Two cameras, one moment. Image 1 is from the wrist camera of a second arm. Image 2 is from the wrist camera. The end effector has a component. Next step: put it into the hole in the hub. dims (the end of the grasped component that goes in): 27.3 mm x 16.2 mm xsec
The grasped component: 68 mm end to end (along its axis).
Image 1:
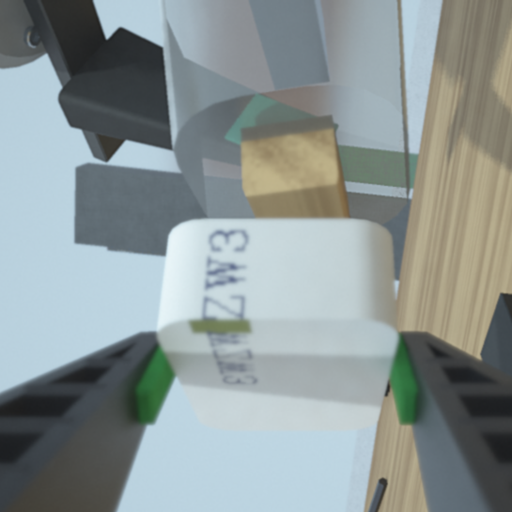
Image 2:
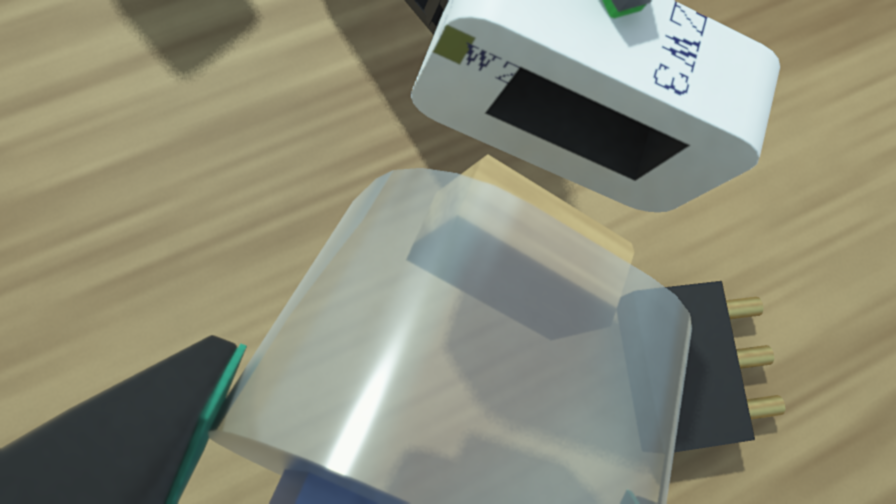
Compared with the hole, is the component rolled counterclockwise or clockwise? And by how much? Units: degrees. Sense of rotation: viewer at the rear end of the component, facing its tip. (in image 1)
Clockwise, 8 deg
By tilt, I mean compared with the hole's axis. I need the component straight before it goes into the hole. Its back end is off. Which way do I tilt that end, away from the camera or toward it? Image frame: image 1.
Away from the camera.
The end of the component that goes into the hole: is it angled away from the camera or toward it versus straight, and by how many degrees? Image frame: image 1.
Away from the camera, 4°
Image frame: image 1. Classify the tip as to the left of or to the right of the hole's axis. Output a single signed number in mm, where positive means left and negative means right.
-4
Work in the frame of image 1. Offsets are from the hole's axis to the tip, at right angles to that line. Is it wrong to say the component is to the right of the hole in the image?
No
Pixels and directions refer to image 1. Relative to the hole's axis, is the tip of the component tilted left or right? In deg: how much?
Right, 4 deg
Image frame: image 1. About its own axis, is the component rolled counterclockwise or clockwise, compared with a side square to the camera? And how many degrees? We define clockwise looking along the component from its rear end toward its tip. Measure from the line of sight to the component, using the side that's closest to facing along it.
Clockwise, 7 deg
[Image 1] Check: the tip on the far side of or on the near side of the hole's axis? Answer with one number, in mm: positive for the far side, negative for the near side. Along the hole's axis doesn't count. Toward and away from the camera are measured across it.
-2
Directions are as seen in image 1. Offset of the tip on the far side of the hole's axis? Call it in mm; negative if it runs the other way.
-2
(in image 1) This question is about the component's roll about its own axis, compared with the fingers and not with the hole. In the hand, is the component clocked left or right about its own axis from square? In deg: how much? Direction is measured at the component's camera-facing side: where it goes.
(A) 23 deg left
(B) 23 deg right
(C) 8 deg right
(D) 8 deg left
D
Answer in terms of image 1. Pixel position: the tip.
[303, 227]
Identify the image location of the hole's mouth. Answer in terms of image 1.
[278, 302]
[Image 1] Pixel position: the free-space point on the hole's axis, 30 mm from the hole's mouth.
[282, 167]
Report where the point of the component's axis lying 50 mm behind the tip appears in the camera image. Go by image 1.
[288, 25]
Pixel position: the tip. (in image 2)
[535, 214]
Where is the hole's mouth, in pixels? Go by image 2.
[582, 128]
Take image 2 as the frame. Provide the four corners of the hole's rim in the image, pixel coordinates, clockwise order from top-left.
[520, 66], [690, 145], [635, 181], [484, 113]
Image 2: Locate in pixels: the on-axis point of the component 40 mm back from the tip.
[439, 463]
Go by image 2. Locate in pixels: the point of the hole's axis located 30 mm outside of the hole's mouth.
[526, 306]
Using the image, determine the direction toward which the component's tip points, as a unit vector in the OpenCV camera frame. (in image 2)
[0.36, -0.85, 0.39]
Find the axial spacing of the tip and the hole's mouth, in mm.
15 mm
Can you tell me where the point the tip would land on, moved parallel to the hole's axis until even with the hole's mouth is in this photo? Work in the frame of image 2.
[561, 134]
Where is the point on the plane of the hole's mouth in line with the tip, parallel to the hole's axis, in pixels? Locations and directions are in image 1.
[302, 297]
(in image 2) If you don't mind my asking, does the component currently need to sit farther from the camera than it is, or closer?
closer
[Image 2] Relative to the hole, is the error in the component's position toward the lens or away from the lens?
Away from the lens
